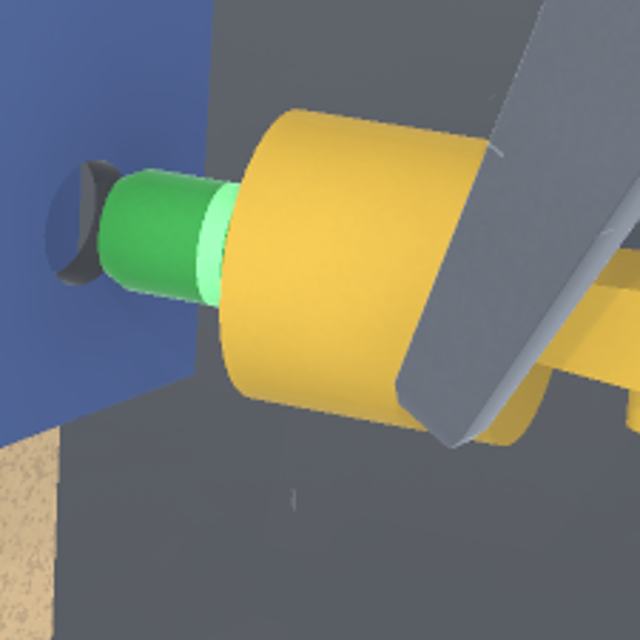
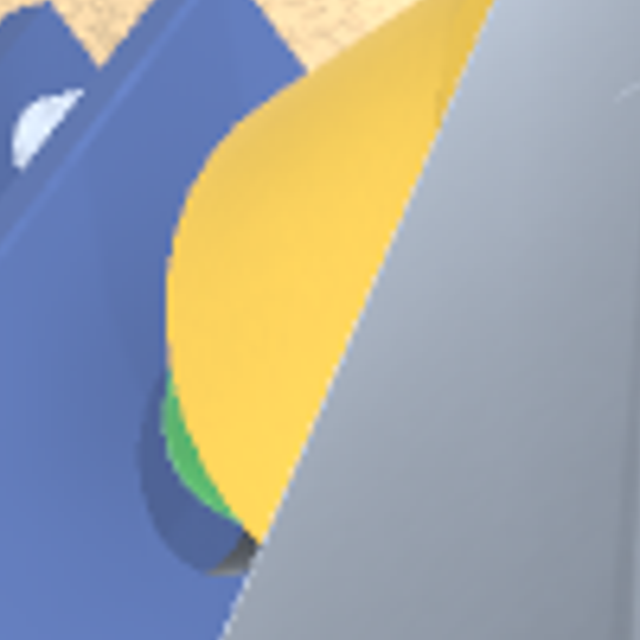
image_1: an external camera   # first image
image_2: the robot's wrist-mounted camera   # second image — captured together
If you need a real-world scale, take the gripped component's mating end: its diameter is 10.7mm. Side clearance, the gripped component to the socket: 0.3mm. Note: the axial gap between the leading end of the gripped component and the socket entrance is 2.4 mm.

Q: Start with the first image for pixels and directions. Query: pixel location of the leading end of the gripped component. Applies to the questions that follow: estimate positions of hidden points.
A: (120, 226)
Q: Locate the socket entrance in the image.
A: (87, 222)
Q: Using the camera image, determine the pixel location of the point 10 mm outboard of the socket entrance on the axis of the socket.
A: (177, 247)
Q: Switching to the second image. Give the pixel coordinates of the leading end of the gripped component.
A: (241, 425)
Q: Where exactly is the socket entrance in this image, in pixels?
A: (225, 454)
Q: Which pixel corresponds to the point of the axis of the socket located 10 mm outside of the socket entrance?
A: (362, 433)
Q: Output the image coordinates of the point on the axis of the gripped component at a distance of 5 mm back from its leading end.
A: (292, 395)
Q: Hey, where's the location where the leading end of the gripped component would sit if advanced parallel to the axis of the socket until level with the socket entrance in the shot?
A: (209, 430)
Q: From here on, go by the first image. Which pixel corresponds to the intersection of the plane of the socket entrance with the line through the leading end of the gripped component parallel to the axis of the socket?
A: (98, 220)
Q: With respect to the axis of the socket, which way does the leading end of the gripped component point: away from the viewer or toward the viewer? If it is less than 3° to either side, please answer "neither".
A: Toward
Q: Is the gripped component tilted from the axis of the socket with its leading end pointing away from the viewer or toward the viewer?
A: Toward
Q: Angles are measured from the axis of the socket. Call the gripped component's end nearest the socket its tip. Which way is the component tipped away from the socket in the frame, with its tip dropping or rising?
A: dropping
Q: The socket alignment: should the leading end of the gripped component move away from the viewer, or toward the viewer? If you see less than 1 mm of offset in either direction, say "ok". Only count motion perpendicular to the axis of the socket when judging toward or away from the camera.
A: Toward
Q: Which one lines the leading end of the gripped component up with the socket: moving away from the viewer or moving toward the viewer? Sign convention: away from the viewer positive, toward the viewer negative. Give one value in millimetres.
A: -1.5
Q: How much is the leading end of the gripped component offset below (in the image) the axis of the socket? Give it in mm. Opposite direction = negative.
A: -0.5
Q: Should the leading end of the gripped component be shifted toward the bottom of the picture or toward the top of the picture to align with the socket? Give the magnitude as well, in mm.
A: Down, 0.5 mm
